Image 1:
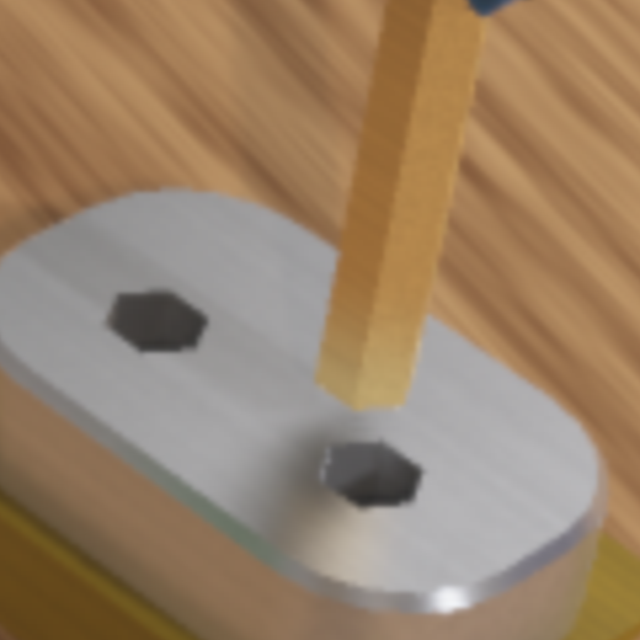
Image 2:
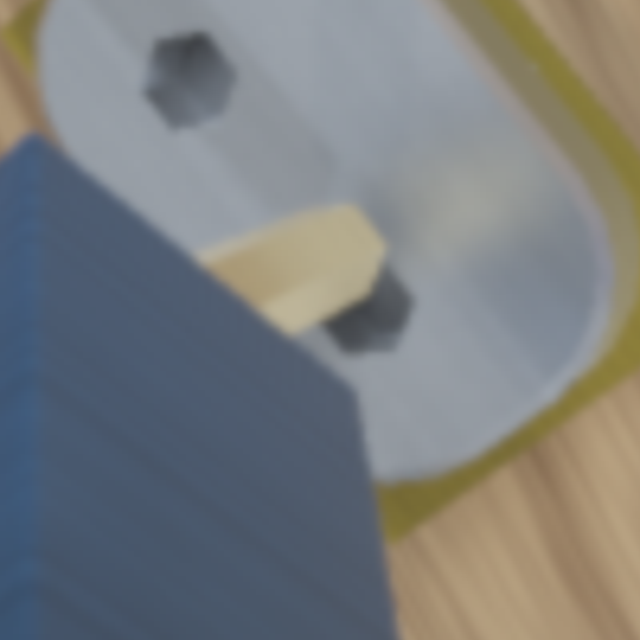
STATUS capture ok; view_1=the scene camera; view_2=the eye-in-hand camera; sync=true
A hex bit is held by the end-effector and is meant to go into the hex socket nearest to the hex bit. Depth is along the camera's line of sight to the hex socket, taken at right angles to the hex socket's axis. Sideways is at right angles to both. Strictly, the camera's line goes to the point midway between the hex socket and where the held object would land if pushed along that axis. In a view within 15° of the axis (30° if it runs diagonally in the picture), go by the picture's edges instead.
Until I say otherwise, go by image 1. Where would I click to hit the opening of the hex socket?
(371, 474)

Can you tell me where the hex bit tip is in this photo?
(363, 383)

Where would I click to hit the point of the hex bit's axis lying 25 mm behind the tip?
(433, 32)

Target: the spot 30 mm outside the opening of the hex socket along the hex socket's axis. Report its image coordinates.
(457, 54)

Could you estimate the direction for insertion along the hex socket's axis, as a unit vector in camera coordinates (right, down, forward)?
[-0.20, 0.77, 0.61]

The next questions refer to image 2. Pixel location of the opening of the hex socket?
(363, 307)

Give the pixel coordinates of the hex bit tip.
(337, 251)

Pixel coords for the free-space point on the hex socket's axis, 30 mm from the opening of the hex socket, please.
(188, 402)

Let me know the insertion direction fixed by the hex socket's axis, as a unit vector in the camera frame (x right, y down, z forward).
[0.45, -0.19, 0.87]

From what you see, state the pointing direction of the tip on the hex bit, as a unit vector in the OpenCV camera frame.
[0.45, -0.19, 0.87]

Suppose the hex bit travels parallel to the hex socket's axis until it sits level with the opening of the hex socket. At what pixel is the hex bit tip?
(355, 243)

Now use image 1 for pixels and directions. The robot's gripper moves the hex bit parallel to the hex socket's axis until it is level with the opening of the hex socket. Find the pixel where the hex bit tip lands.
(353, 431)

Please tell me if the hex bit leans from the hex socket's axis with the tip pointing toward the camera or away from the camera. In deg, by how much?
0°

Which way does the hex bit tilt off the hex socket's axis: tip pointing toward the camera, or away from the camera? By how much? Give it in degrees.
0°

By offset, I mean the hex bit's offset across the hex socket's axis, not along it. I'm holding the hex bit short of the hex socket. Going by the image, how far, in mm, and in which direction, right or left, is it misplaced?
1.5 mm, left

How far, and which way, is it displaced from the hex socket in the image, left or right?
1.5 mm left

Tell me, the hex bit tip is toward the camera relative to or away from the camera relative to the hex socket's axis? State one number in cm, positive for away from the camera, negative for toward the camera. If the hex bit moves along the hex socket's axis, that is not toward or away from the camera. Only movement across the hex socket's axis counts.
0.37

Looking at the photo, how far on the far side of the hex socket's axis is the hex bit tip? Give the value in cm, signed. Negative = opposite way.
0.37
